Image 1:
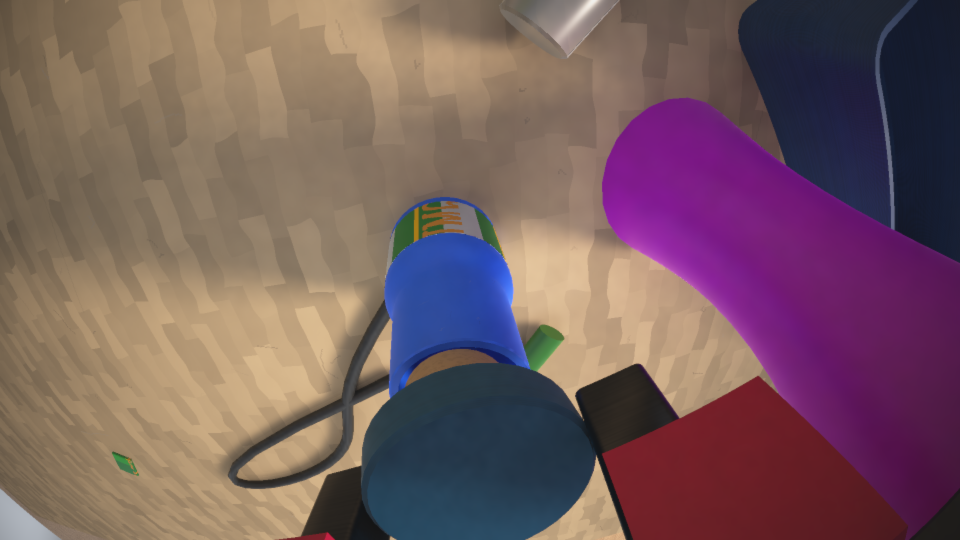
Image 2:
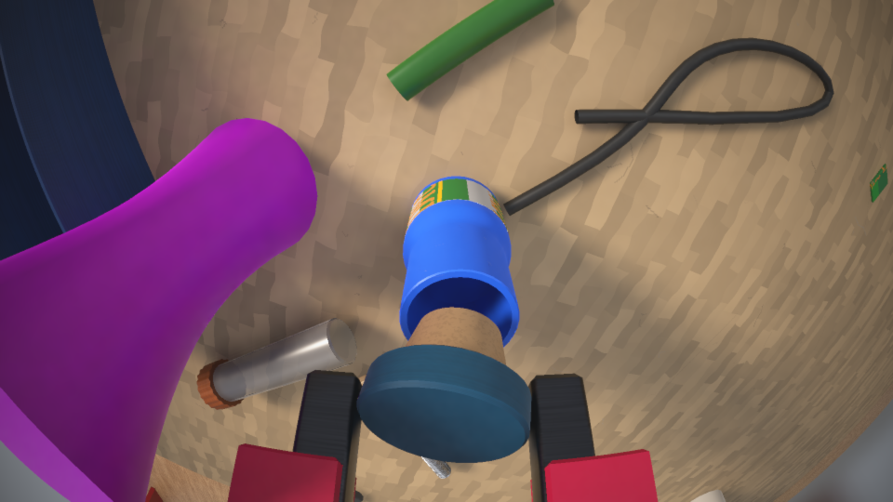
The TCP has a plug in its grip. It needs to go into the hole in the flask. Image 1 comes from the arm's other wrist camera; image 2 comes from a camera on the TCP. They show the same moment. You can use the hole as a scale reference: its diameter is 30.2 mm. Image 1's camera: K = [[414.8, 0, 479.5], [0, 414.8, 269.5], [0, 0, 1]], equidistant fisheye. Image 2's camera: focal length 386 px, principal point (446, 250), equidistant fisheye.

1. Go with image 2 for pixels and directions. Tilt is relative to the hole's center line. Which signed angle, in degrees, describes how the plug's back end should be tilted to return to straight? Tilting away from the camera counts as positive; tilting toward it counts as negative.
-9°
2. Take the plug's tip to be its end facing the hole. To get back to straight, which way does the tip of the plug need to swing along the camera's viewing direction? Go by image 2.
Away from the camera
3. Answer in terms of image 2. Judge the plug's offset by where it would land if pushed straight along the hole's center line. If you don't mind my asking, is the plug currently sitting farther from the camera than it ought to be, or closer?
farther
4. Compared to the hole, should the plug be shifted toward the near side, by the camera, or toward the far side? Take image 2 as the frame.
Toward the near side, 3.3 mm.
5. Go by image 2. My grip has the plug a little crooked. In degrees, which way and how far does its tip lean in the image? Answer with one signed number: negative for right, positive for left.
-10°
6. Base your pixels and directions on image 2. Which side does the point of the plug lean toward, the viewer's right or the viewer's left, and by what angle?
The viewer's right, 10°
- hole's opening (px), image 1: (461, 393)
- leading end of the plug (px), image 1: (456, 394)
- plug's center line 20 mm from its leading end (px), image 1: (473, 454)
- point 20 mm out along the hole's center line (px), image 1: (471, 463)
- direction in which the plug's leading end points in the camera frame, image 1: [-0.20, -0.33, 0.92]
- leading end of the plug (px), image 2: (459, 337)
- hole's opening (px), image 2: (459, 321)
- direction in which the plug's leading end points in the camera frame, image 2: [0.17, -0.60, 0.78]
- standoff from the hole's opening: 2.9 mm
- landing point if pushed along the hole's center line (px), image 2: (459, 330)
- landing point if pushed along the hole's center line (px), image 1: (455, 385)
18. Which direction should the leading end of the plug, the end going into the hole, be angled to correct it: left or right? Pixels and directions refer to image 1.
right
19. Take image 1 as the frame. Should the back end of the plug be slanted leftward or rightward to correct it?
It should be slanted leftward.
